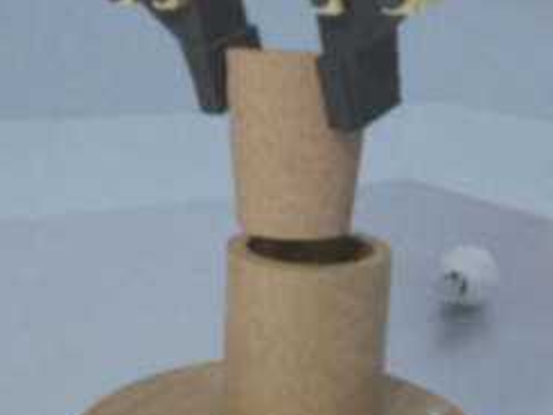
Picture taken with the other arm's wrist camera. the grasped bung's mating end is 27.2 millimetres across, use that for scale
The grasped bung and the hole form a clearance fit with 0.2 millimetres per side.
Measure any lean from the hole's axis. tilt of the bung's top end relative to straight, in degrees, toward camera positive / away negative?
-3°

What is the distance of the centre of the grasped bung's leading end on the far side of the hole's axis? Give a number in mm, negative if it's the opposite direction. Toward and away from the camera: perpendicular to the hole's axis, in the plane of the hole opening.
-3.8

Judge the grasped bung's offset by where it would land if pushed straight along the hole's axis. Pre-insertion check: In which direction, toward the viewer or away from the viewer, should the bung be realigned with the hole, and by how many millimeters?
Away from the viewer, 3.8 mm

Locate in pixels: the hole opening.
(310, 246)

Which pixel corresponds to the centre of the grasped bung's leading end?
(294, 226)

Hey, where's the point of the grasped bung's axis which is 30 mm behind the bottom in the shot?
(298, 81)

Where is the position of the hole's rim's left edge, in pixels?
(245, 243)

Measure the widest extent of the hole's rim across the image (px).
129 px

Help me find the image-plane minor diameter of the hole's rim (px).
35 px

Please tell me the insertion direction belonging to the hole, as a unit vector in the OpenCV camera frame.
[-0.06, 0.96, 0.26]

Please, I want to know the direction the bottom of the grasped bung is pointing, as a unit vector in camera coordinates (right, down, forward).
[-0.05, 0.98, 0.21]

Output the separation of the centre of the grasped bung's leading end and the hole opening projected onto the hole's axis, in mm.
5.2 mm

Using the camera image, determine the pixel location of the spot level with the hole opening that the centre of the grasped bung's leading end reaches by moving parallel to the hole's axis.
(292, 250)

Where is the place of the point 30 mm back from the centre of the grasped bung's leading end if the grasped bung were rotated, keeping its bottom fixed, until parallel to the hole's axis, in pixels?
(300, 81)
